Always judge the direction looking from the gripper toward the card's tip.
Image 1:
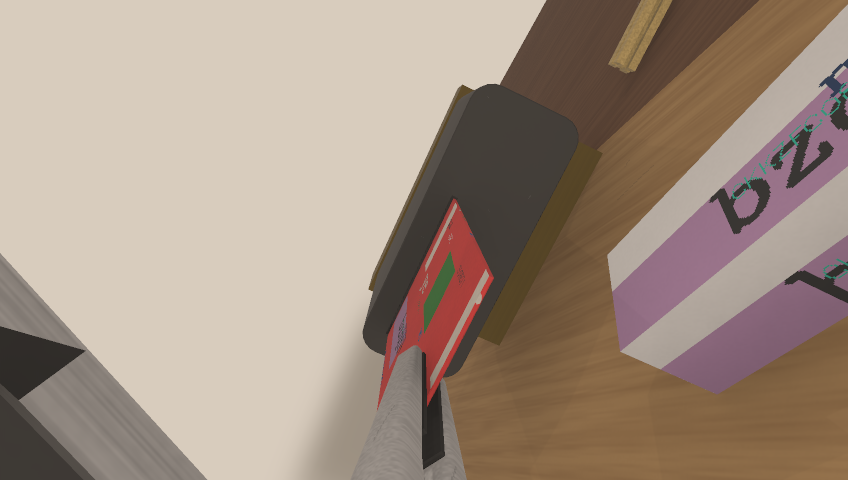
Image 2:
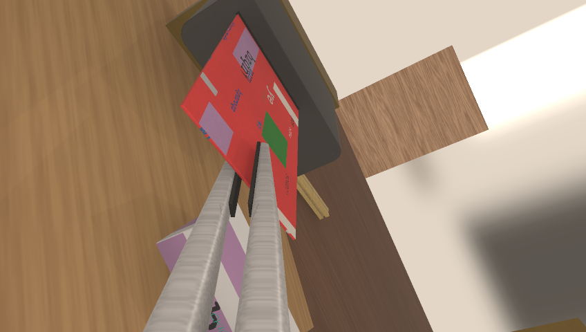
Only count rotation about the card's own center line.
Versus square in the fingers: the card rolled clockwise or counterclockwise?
Counterclockwise

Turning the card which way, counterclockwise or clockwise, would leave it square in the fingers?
Clockwise
